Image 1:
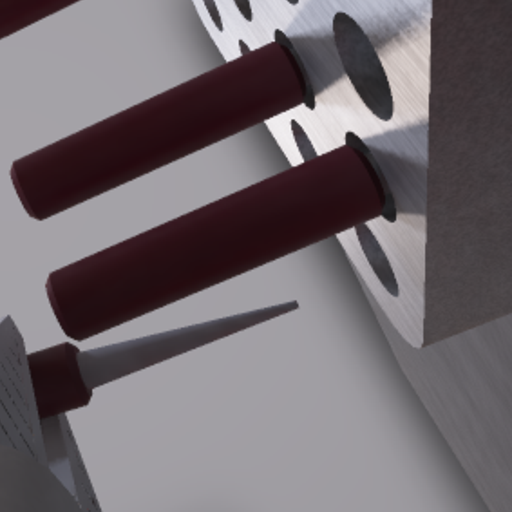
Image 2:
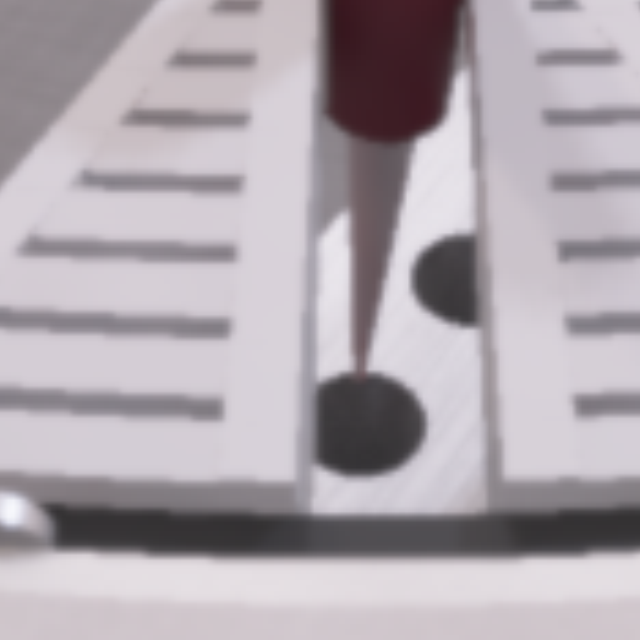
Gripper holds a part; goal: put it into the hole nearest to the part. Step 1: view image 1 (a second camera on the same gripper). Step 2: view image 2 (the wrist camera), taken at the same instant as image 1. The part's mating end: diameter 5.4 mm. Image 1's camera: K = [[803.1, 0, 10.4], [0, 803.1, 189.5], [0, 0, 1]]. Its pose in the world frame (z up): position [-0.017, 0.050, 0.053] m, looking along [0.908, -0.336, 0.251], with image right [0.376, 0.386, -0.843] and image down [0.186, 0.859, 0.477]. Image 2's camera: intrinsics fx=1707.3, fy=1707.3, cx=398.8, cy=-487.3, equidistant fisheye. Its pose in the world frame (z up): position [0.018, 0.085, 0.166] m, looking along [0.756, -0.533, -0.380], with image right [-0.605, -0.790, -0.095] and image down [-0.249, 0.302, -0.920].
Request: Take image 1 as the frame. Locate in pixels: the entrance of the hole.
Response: [375, 256]

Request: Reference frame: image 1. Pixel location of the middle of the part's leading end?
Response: [297, 304]

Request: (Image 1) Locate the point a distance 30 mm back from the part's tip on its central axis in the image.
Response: [87, 370]

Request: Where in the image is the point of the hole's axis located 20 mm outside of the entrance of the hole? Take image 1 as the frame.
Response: [236, 314]

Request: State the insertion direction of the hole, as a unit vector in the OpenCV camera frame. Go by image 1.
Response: [0.90, -0.41, -0.15]

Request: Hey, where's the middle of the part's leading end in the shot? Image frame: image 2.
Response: [358, 376]

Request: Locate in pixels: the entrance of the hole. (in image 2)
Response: [360, 423]

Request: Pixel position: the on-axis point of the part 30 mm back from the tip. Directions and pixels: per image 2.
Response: [383, 114]

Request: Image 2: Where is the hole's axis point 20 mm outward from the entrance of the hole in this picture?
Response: [360, 289]

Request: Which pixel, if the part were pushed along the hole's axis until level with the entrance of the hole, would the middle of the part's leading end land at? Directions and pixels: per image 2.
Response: [358, 453]

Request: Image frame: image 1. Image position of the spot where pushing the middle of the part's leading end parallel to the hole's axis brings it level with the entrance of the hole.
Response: [386, 268]

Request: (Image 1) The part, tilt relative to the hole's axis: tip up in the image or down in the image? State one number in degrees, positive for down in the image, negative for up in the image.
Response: +5

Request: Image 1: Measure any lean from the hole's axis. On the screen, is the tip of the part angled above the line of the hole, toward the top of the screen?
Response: No

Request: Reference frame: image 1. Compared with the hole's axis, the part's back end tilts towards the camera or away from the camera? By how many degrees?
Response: Away, 1°

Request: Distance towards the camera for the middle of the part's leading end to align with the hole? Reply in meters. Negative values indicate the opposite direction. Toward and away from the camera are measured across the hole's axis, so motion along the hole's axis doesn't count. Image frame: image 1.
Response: -0.0027

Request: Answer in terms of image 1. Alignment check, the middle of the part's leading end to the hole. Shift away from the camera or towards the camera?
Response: Away

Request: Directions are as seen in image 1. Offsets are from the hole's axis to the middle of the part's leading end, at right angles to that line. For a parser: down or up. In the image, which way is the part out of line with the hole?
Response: down

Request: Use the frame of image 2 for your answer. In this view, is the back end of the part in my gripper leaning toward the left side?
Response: No

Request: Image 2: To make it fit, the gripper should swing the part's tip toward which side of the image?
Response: Right
